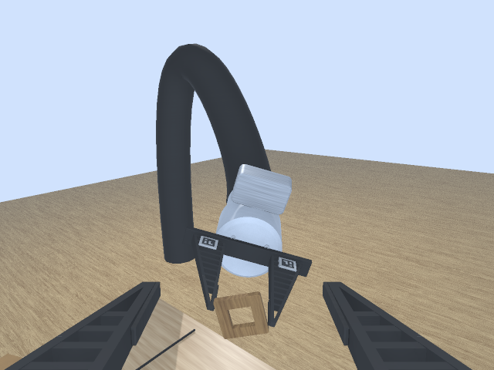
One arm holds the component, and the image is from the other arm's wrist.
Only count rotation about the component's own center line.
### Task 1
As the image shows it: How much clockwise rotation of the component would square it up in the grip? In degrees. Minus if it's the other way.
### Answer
28
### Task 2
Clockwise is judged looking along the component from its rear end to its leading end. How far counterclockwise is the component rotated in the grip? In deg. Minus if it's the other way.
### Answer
-28
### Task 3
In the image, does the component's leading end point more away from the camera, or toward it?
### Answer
toward
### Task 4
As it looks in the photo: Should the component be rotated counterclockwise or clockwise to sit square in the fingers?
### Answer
clockwise
